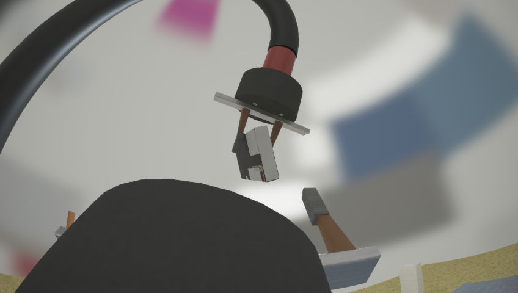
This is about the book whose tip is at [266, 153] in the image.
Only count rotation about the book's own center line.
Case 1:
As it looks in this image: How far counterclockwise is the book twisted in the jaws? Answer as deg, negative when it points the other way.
+31
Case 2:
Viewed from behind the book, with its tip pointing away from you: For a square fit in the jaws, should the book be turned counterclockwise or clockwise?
counterclockwise
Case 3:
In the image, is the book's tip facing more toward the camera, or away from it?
toward
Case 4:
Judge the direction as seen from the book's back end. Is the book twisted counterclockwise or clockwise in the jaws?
clockwise
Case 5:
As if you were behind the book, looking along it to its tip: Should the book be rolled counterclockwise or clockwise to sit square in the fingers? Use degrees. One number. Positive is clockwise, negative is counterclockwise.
-31
